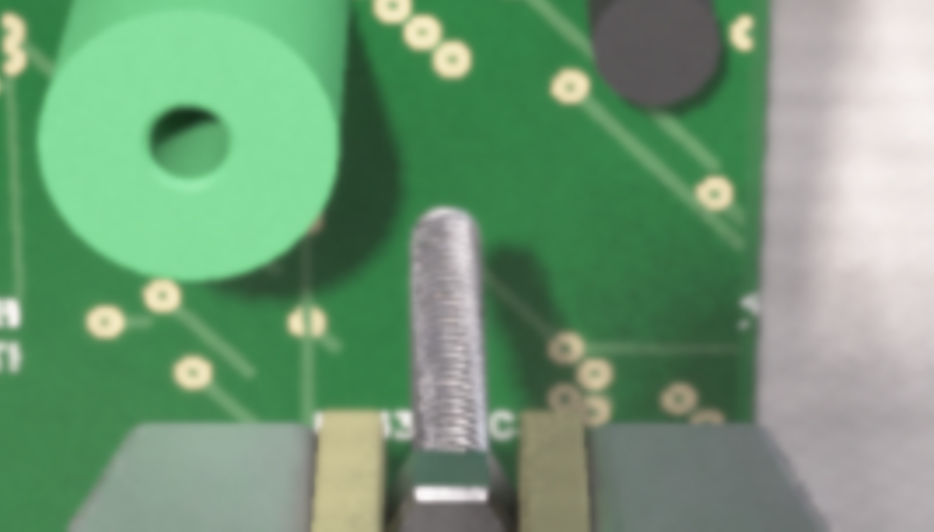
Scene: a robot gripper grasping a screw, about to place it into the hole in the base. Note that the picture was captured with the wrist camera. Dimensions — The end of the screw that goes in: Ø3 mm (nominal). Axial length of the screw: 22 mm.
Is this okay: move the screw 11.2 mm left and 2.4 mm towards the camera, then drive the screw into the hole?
Yes. It's already straight, so go ahead.
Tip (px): (446, 237)
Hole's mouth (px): (188, 146)
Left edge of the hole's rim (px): (147, 143)
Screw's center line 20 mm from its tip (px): (451, 514)
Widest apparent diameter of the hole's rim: 82 px
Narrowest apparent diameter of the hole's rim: 73 px
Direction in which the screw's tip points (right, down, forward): [-0.01, -0.33, 0.94]
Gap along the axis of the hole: 1.6 mm
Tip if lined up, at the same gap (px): (185, 164)
